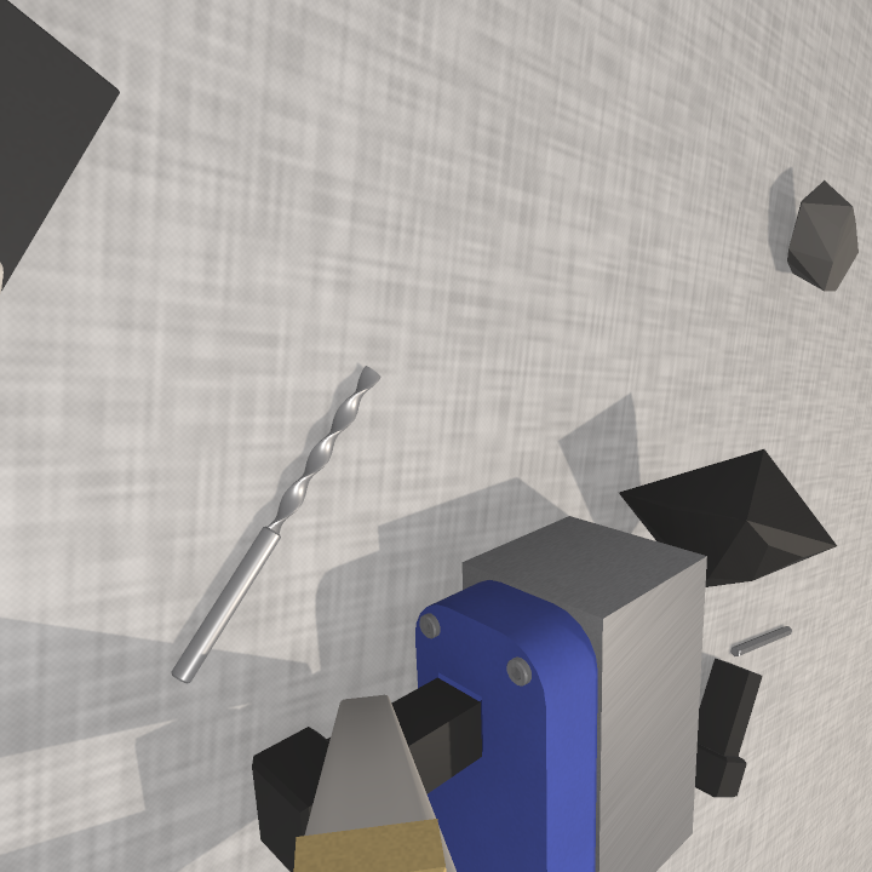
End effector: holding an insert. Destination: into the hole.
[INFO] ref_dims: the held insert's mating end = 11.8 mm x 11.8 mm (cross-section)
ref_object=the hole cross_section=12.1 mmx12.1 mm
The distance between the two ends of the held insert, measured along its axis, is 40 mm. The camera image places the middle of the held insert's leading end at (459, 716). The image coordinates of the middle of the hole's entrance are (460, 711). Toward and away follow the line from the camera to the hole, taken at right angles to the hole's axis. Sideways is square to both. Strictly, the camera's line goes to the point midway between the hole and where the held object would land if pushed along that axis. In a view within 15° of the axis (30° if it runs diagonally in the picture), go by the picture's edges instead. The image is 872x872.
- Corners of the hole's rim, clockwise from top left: (438, 672), (481, 697), (483, 752), (440, 725)
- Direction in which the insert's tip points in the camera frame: [0.74, -0.20, 0.65]
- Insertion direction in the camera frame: [0.74, -0.20, 0.65]
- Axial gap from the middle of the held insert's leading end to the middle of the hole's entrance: 1.1 mm
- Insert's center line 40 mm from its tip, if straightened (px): (280, 826)

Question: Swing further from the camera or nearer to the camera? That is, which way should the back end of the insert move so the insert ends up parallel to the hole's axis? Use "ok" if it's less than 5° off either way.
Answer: ok

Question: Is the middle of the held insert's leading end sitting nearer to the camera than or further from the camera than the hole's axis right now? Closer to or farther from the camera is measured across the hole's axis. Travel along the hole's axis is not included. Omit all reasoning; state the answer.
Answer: Nearer
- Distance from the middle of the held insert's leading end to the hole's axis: 0.9 mm
